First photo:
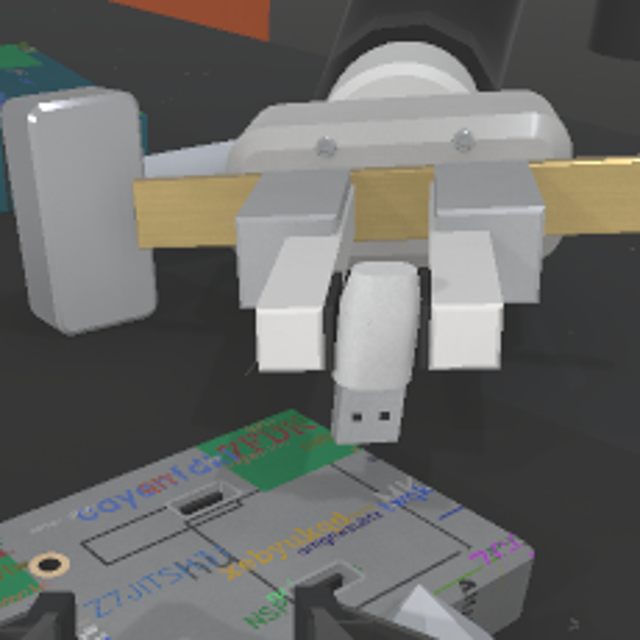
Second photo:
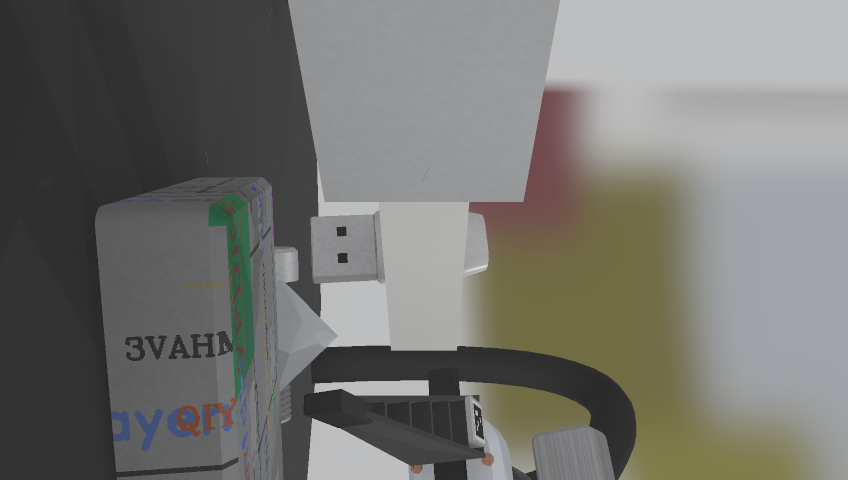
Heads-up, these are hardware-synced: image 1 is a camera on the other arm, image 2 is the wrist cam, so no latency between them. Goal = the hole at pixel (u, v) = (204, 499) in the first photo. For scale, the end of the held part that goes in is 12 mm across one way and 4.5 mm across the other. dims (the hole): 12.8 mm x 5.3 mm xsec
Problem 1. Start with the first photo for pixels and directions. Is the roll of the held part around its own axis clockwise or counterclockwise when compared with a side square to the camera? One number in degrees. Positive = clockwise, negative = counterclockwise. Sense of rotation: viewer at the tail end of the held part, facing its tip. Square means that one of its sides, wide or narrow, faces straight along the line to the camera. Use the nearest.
-19
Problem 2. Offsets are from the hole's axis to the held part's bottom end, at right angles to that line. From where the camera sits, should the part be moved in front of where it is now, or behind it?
in front
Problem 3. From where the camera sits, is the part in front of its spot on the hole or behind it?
behind
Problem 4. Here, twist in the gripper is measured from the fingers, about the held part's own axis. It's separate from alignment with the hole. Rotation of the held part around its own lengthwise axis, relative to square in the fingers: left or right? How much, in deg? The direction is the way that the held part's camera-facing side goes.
Right, 18°
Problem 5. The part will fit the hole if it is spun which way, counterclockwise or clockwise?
counterclockwise
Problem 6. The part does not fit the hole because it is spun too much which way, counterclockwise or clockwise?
clockwise
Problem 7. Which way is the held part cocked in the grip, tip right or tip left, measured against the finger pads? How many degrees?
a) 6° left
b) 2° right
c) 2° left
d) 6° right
a
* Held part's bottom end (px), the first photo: (364, 438)
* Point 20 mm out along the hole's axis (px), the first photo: (205, 405)
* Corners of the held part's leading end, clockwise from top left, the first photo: (330, 434), (391, 430), (398, 442), (336, 445)
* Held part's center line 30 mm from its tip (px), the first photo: (383, 285)
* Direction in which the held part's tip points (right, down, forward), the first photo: [-0.02, 0.82, 0.57]
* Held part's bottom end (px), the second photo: (312, 250)
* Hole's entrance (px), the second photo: (253, 422)
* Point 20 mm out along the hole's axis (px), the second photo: (370, 415)
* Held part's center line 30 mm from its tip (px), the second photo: (468, 242)
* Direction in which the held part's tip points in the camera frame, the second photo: [-0.99, 0.05, -0.12]
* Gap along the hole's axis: 10.2 mm
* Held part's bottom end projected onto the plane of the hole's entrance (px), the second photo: (256, 251)
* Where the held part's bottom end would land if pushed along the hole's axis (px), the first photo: (358, 483)
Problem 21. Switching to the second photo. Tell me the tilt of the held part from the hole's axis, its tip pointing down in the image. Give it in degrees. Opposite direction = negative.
1
